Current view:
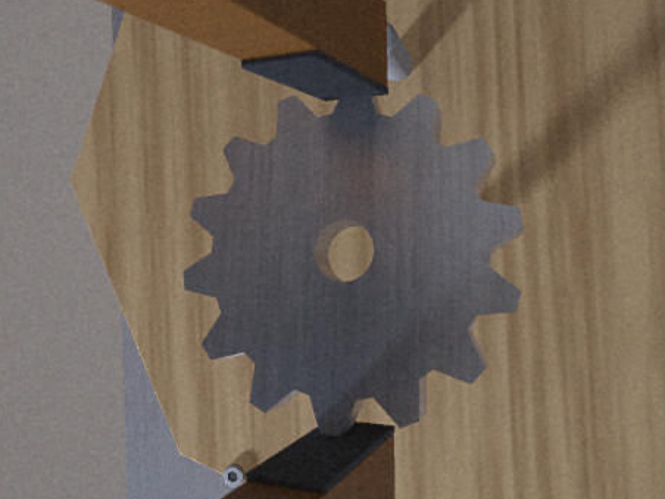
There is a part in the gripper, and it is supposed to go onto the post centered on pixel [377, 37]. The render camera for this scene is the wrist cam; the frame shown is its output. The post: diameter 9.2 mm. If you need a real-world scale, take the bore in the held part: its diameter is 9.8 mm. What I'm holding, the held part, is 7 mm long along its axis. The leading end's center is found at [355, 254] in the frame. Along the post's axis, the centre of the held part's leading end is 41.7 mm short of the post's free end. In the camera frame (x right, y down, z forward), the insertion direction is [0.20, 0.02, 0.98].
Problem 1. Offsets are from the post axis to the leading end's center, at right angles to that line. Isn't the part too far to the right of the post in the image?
Yes
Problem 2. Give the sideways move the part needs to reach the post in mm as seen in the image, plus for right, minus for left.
-5.5 mm
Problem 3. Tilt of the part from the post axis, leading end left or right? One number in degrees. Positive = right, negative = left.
+0.8
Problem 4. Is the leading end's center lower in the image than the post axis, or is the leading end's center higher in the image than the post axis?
lower
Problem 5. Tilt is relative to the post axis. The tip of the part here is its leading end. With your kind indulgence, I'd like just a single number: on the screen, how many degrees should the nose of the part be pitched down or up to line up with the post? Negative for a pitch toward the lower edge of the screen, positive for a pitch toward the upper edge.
+7.8°
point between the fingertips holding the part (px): [359, 258]
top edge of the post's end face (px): [377, 22]
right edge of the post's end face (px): [392, 36]
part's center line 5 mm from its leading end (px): [347, 252]
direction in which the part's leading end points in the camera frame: [0.21, 0.16, 0.96]
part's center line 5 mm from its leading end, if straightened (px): [348, 256]
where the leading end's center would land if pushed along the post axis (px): [399, 246]
